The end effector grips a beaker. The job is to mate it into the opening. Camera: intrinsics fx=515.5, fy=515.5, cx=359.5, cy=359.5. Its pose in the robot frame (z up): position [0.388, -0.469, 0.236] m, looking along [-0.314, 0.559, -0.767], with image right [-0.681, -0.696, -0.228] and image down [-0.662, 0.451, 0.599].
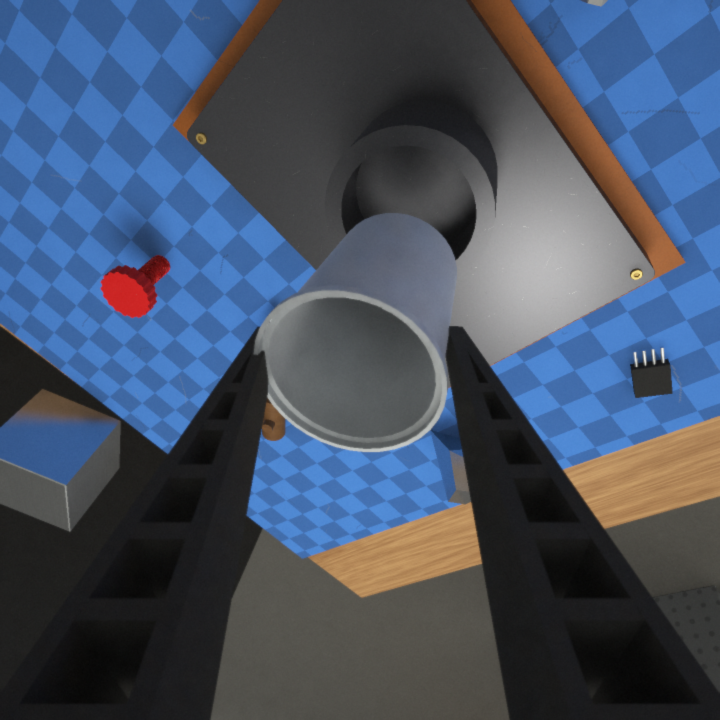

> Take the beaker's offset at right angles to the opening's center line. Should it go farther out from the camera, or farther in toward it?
Farther in toward the camera, 6.5 mm.
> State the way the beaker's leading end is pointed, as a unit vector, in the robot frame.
[-0.04, 0.00, -1.00]
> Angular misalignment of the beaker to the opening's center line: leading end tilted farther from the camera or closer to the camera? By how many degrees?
Farther, 1°
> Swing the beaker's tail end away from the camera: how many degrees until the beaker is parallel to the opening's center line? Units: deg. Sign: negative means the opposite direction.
1
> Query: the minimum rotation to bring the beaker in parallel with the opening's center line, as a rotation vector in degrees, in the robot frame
[0, -2, 0]
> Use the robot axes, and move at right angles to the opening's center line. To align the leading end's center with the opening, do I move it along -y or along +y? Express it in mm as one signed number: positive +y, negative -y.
-4.4
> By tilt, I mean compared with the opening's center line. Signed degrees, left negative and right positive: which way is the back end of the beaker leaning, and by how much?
-2°
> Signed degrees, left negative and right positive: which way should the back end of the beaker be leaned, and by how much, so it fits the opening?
+2°
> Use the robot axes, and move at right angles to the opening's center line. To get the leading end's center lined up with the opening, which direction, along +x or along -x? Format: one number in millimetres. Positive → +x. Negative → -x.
5.7
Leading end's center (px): [395, 272]
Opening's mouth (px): [406, 216]
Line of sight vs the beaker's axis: 28°
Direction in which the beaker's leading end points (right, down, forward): [0.25, -0.57, 0.78]
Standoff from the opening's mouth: 23.3 mm
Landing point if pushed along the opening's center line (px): [408, 238]
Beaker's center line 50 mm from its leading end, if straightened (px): [354, 383]
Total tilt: 2°
